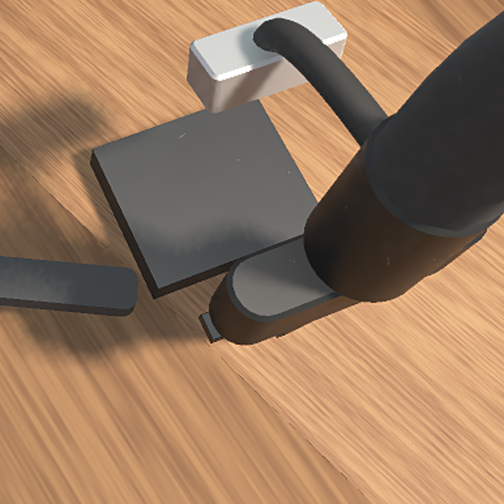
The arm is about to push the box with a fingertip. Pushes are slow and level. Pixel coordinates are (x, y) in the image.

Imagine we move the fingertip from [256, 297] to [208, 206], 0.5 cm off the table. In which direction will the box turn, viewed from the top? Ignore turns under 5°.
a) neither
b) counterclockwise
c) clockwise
a
